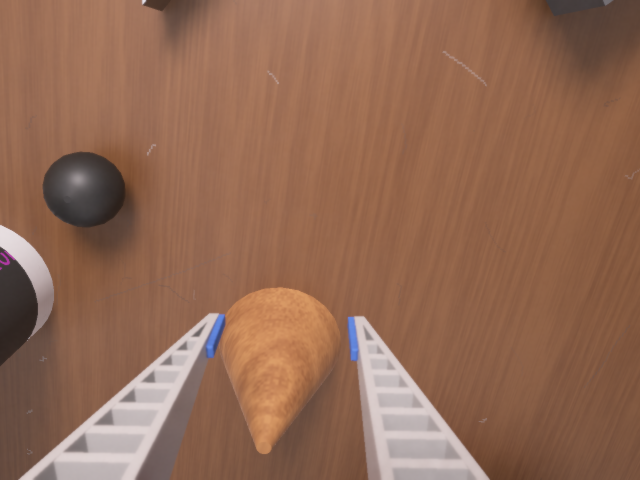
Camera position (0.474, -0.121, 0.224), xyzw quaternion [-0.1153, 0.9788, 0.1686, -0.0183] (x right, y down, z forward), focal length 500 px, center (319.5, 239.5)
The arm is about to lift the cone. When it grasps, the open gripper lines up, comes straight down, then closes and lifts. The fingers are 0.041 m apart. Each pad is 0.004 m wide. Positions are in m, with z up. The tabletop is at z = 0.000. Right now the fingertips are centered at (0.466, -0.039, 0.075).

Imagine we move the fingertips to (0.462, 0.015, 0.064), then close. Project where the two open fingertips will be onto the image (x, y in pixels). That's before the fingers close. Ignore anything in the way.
(218, 428) and (322, 430)

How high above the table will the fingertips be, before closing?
0.064 m

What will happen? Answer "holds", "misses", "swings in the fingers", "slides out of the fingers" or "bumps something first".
holds

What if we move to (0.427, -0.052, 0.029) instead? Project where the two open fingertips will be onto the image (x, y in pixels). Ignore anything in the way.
(344, 260) and (441, 262)

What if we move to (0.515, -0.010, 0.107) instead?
(21, 425) and (164, 428)

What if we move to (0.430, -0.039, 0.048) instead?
(329, 305) and (434, 307)

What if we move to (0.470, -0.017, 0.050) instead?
(218, 336) and (321, 338)

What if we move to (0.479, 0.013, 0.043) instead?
(189, 383) and (285, 384)

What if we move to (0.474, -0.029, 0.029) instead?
(222, 284) and (318, 286)

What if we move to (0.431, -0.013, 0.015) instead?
(312, 322) and (399, 323)
